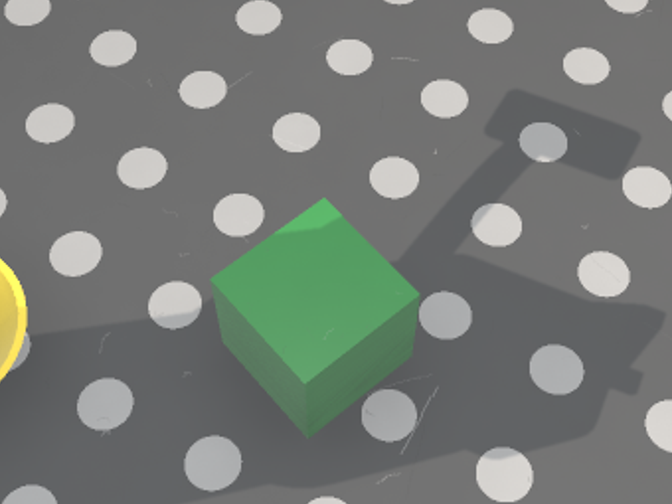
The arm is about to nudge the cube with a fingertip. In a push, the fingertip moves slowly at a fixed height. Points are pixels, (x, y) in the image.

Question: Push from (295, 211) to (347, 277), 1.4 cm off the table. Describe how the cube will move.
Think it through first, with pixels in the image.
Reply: In the image, it goes mostly down.
The center of mass is at (316, 319). Projected to the push's height, it's at (316, 335).
The push's line passes right of the center of mass.
Pushing down, right of the center of mass, turns it clockwise.
Answer: It slides, and turns clockwise by about 25° (seen from above).
